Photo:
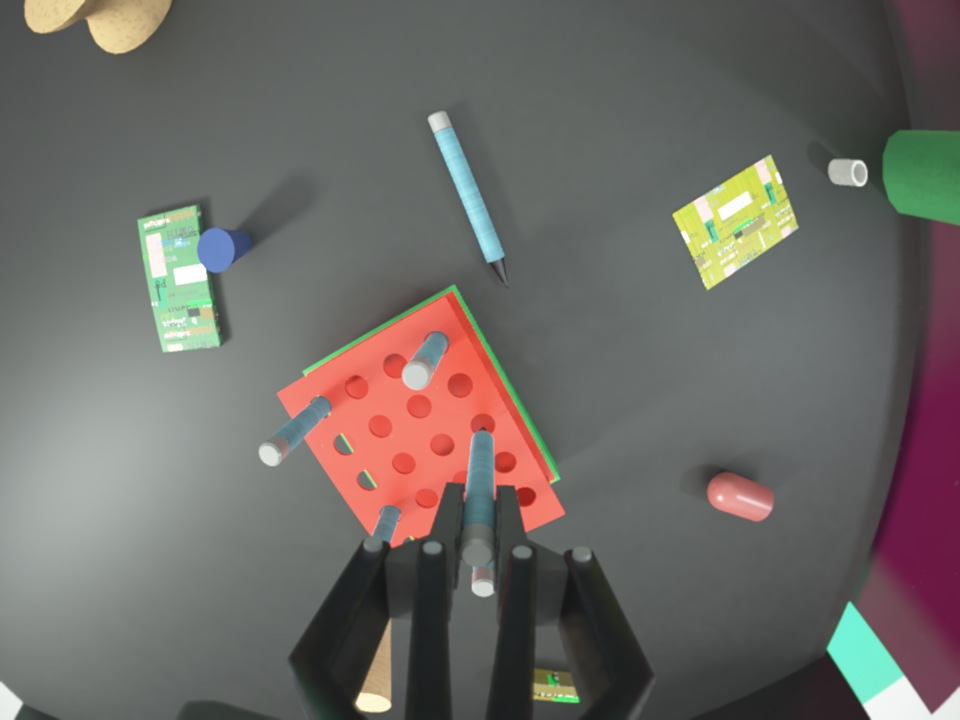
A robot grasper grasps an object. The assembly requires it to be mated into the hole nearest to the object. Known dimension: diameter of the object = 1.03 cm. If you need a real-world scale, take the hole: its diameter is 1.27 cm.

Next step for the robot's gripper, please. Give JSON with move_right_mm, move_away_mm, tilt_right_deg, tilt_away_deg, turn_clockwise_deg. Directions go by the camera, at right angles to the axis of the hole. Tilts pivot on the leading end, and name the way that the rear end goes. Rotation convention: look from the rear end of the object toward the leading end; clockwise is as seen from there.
{"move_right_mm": -0.2, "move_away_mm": 0.8, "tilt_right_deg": 0, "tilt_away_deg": 0, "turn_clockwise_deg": 0}
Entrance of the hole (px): (482,425)
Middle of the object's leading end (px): (483,426)
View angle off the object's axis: 21 deg
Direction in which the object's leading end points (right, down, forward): [0.02, -0.22, 0.98]
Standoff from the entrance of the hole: 4.3 mm
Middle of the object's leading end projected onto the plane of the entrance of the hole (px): (483,423)
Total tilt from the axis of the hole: 0 deg
